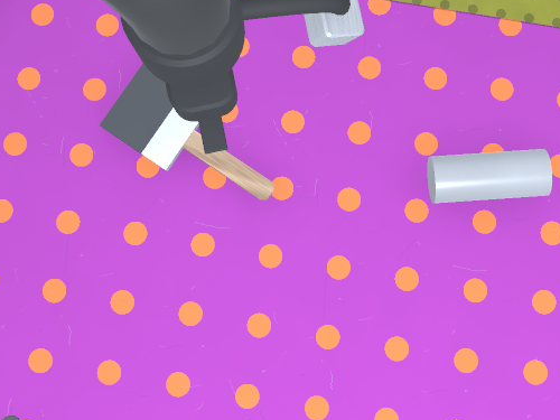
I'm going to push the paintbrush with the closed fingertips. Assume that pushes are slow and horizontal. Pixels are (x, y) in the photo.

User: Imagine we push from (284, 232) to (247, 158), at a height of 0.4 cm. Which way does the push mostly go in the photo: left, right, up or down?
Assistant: up

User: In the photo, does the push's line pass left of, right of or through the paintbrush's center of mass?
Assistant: Right of it

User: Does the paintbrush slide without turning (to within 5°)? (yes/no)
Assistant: no
